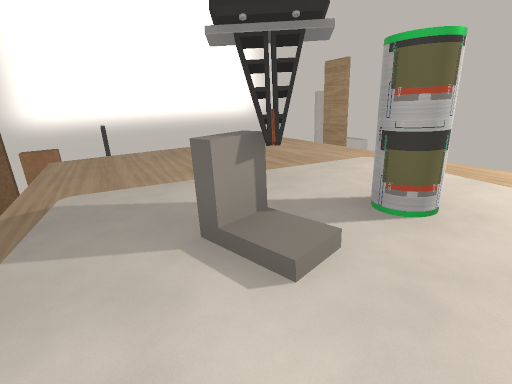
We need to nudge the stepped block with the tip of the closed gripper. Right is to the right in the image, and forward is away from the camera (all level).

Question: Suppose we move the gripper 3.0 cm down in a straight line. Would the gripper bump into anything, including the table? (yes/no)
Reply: yes
